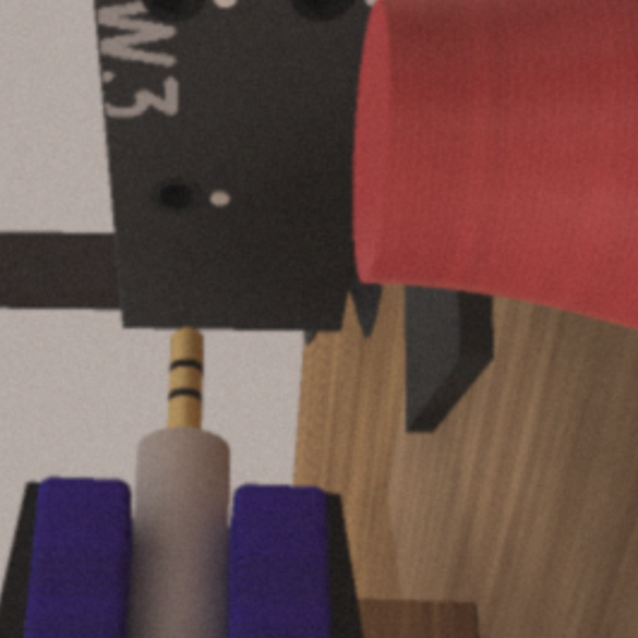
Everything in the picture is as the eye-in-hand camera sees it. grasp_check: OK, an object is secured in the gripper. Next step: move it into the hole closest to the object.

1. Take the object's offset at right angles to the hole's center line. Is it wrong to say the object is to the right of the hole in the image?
No

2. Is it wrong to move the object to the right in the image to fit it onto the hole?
Yes
